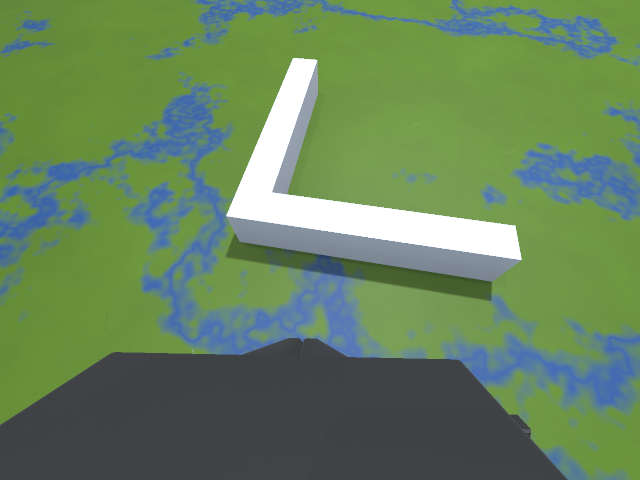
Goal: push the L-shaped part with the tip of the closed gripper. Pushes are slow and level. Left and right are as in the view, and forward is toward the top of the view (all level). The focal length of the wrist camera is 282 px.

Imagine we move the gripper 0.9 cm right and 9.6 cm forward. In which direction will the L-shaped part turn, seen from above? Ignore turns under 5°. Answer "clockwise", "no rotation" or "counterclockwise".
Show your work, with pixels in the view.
The push goes from (302, 351) to (322, 181).
In the view, it goes mostly up.
The center of mass is at (322, 178).
The push's line passes through the center of mass.
Pushing up, through the center of mass, slides it with almost no turn.
Answer: no rotation
